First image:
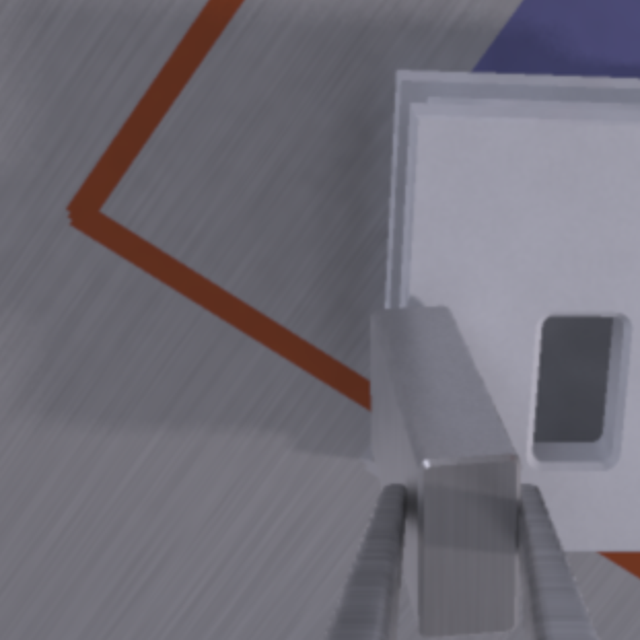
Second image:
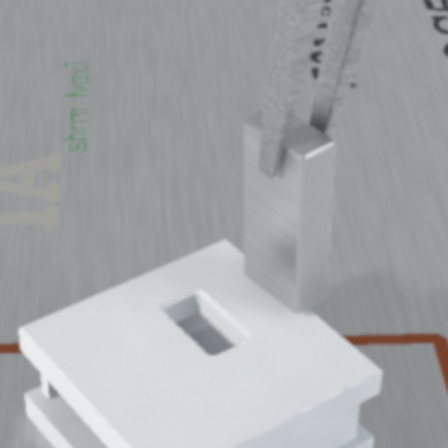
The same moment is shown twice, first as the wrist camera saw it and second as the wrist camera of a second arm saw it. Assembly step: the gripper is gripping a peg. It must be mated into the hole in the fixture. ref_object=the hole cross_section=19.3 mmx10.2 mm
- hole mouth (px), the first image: x=578, y=392
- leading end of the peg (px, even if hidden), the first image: x=411, y=380
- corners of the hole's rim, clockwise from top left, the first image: x=543, y=317, x=626, y=319, x=612, y=465, x=532, y=464
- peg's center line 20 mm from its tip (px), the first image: x=435, y=450
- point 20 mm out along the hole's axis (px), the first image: x=612, y=462
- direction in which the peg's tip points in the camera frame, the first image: [-0.16, -0.28, 0.95]
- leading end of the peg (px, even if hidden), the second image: x=285, y=286
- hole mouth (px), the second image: x=204, y=321
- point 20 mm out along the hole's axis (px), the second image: x=206, y=250
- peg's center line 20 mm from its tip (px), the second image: x=286, y=216
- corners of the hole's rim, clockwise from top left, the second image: x=161, y=306, x=198, y=290, x=249, y=336, x=211, y=354
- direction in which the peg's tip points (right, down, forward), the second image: [0.04, 0.78, 0.63]
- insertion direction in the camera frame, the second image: [0.00, 0.79, 0.61]
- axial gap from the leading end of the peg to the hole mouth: 1.7 mm
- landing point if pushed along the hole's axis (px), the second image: x=284, y=291
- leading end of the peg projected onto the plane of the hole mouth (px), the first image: x=409, y=375
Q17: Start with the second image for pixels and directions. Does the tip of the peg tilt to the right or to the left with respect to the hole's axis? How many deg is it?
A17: 2° right
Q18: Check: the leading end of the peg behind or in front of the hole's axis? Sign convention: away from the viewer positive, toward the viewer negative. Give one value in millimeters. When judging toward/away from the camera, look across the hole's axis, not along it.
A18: 11.5
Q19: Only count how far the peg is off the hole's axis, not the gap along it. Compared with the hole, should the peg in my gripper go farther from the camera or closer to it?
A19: It should go closer to the camera.
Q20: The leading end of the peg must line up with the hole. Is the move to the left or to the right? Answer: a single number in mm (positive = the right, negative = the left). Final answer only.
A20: -17.5
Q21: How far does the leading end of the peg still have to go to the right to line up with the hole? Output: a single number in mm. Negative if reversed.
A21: -17.5
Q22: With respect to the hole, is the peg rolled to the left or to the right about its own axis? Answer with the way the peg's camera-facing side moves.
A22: right
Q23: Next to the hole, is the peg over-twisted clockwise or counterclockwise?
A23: counterclockwise
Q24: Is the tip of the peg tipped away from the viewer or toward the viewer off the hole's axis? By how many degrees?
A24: 2° away
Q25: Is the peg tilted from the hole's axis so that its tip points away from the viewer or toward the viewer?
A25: away
